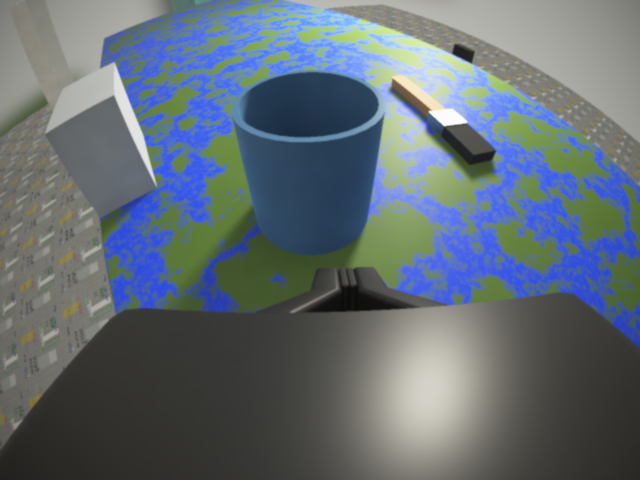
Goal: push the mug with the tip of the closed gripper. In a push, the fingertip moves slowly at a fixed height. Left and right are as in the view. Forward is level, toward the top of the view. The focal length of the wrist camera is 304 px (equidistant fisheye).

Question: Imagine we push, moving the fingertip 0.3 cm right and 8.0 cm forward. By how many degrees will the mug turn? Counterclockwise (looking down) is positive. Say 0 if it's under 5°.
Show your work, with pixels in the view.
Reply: The push goes from (345, 294) to (342, 160).
In the view, it goes mostly up.
The center of mass is at (315, 163). Projected to the push's height, it's at (314, 141).
The push's line passes right of the center of mass.
Pushing up, right of the center of mass, turns it counterclockwise.
Answer: 7

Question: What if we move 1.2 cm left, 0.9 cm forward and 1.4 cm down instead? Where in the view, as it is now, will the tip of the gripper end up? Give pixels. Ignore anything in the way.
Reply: (314, 290)

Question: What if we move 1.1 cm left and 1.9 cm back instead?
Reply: (315, 341)

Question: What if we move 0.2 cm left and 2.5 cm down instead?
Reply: (338, 318)

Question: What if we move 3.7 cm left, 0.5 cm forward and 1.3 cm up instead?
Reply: (246, 267)

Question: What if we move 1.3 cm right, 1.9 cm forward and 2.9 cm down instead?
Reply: (364, 284)

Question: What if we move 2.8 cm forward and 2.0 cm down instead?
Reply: (340, 260)

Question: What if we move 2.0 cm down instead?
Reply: (342, 314)
